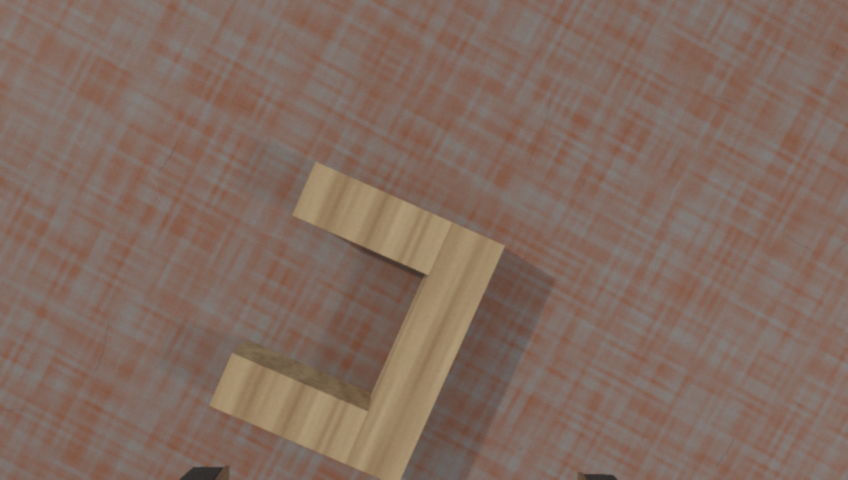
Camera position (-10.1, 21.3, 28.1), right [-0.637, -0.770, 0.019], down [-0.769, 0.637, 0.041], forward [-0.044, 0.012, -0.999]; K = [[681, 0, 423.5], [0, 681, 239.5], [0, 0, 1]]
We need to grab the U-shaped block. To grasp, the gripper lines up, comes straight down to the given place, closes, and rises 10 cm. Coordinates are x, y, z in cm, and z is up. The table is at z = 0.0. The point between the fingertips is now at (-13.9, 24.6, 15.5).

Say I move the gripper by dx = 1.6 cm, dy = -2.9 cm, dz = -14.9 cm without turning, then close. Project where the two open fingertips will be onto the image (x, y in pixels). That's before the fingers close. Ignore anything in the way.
(357, 257) and (518, 261)

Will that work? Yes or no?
Yes

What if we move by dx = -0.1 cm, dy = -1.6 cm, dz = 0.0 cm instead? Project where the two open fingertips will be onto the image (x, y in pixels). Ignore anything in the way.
(300, 425) and (647, 432)

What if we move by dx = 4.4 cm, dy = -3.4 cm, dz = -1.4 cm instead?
(236, 179) and (553, 187)

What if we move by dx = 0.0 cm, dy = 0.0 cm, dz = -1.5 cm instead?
(248, 448) and (559, 454)

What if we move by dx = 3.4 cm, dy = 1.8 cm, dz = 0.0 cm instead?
(36, 400) and (389, 407)
